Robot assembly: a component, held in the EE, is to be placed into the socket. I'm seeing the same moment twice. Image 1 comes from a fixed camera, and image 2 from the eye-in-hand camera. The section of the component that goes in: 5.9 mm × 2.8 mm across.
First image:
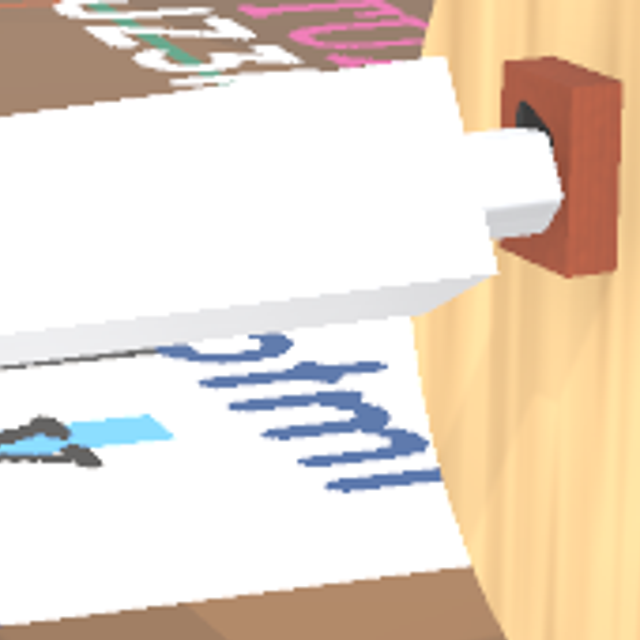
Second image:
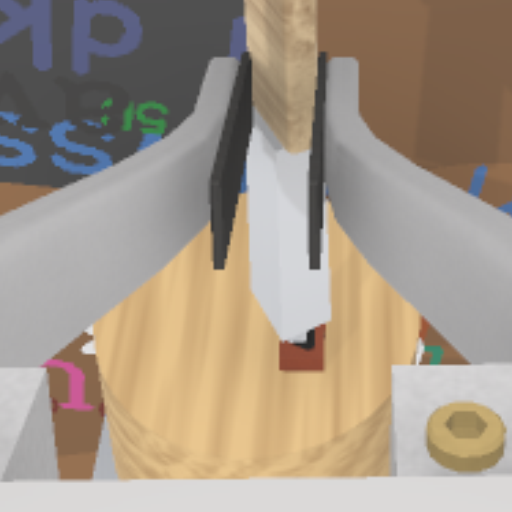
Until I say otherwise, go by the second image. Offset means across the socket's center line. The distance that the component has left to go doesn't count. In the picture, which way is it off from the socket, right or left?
left
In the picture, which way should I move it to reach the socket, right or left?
right
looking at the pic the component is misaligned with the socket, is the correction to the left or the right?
to the right
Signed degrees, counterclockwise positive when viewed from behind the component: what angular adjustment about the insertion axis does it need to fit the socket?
-29
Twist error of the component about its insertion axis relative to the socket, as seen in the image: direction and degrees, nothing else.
counterclockwise 29°
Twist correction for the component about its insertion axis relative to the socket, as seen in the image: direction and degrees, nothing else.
clockwise 29°
